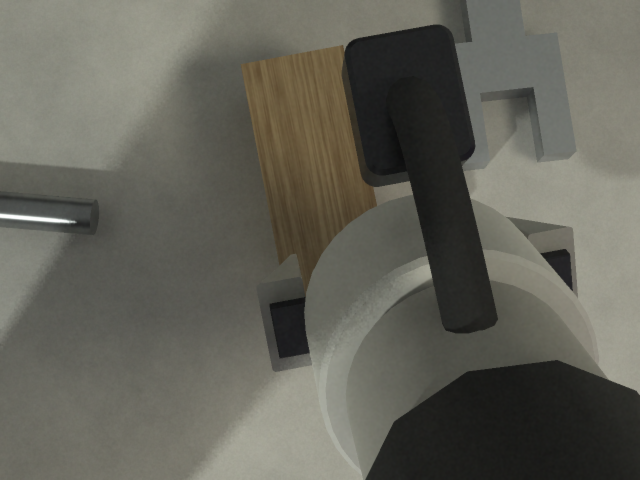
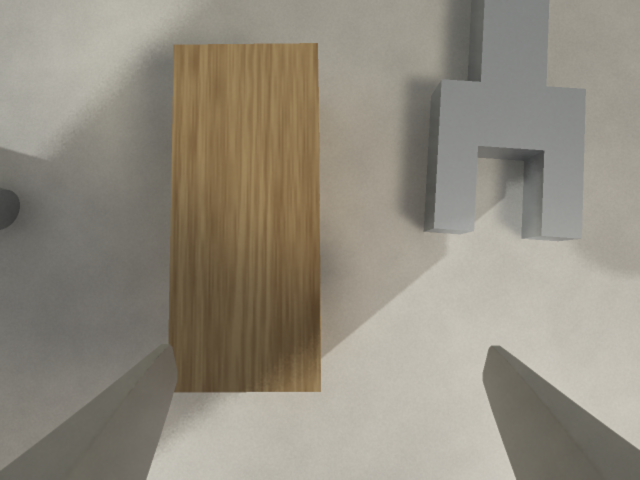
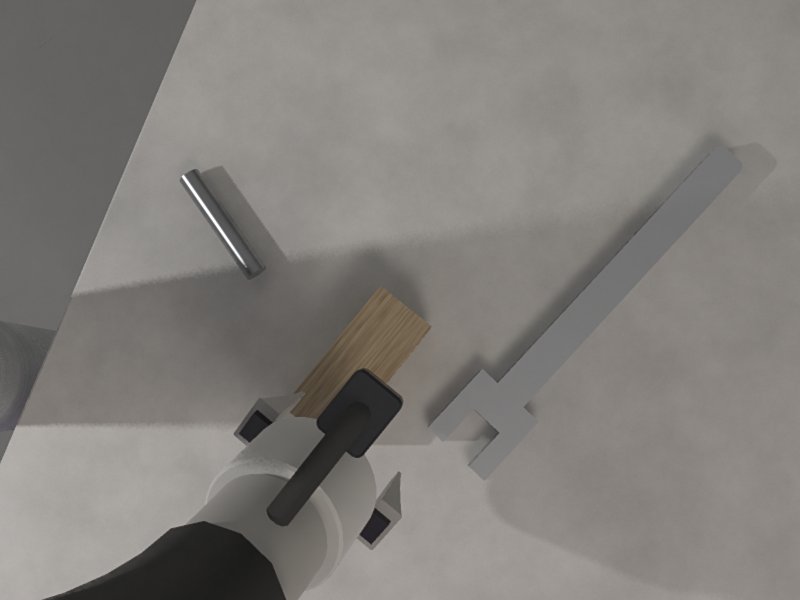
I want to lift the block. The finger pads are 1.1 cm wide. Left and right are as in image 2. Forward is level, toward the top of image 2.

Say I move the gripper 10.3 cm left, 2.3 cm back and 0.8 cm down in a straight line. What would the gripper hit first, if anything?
Nothing
